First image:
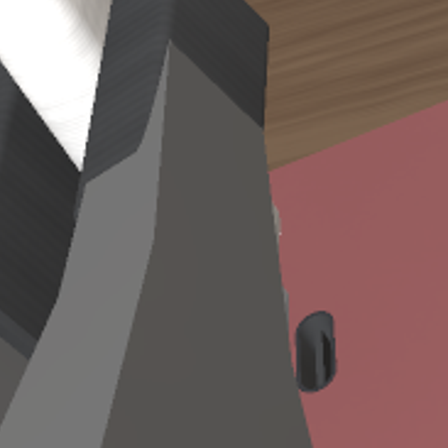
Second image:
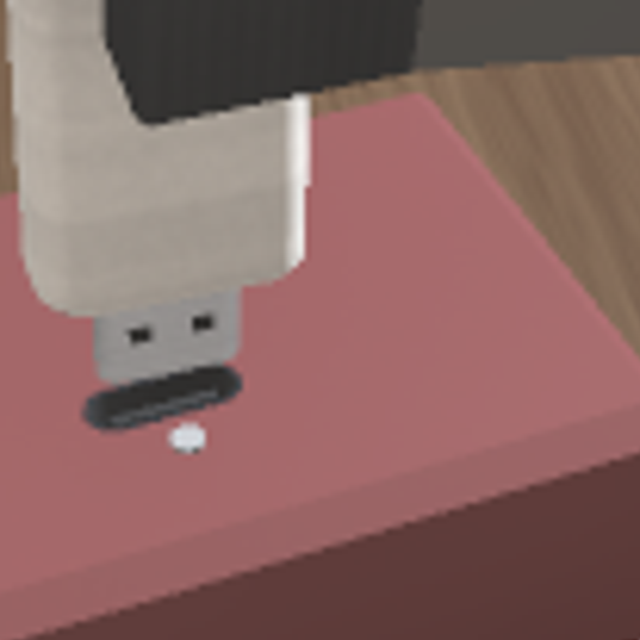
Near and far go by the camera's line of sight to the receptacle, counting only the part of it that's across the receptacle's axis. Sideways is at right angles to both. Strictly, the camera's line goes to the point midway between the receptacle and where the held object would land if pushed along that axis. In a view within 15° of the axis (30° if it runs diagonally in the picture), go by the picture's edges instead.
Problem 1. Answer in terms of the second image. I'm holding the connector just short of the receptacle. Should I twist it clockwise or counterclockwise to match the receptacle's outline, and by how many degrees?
Counterclockwise, 3 degrees.
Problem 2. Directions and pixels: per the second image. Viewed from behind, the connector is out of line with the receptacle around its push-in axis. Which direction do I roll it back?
Counterclockwise
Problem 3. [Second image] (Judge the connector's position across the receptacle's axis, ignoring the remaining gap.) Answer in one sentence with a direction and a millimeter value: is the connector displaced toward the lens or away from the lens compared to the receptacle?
It is displaced 1.8 mm toward the lens.
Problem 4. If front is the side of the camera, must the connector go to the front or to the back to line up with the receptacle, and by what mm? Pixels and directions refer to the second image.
To the back, 1.8 mm.
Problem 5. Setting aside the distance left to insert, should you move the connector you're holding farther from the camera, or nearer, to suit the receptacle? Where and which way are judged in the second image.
Farther
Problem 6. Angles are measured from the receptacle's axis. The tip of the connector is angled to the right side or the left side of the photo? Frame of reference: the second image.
It is angled to the left side.
